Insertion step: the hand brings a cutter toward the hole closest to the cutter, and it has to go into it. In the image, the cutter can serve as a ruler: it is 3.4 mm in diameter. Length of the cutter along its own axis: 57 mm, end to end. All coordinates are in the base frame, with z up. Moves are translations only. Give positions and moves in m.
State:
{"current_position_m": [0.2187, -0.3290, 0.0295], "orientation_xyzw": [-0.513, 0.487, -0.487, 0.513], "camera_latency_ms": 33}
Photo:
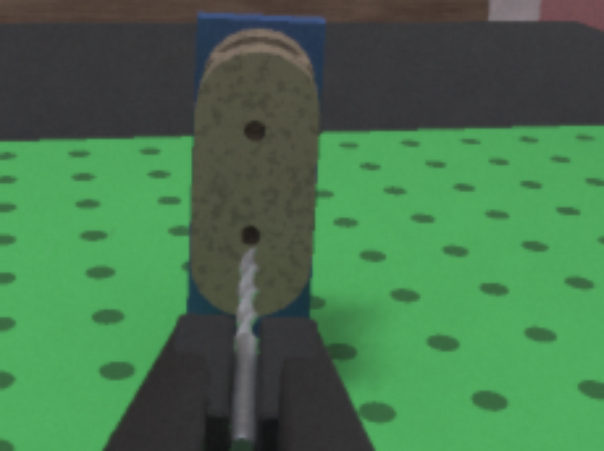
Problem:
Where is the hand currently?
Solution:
[0.2187, -0.3290, 0.0295]

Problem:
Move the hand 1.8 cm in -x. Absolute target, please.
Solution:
[0.2007, -0.3290, 0.0295]

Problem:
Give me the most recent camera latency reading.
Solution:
33 ms
